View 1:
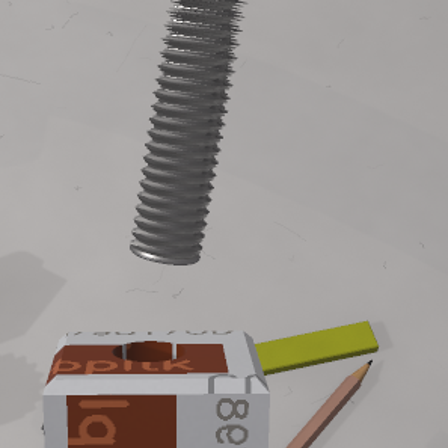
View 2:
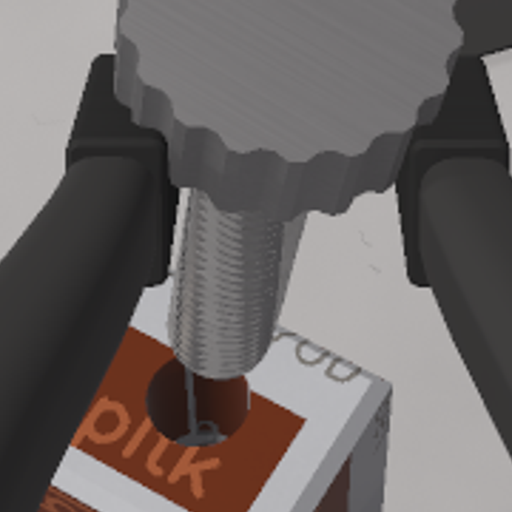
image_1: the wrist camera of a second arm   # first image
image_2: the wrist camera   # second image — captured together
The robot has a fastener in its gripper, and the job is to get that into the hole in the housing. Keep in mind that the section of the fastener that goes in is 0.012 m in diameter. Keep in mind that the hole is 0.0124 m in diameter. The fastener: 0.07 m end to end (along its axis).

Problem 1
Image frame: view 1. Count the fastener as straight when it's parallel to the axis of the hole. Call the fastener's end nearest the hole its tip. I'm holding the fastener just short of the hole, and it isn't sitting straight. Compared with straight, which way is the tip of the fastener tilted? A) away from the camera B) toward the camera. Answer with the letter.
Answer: A
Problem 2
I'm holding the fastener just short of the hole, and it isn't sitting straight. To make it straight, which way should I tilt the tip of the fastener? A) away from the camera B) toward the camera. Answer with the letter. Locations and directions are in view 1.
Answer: B
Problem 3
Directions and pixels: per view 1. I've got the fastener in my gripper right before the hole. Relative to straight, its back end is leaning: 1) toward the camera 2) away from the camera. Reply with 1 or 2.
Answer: 1
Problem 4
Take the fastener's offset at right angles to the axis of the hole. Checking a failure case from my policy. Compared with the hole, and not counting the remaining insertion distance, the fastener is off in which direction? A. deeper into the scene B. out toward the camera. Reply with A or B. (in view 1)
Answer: A
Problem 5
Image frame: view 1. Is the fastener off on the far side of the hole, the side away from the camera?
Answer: Yes
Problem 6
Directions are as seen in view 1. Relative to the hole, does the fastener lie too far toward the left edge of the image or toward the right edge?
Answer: It lies too far toward the right edge.
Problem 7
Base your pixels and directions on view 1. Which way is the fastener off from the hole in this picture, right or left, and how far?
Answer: Right, 2.6 mm
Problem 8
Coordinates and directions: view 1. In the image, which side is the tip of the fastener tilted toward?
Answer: Left
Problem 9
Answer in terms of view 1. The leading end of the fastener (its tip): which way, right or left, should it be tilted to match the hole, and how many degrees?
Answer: Right, 10°
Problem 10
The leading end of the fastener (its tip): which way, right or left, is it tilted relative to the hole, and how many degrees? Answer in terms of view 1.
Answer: Left, 10°
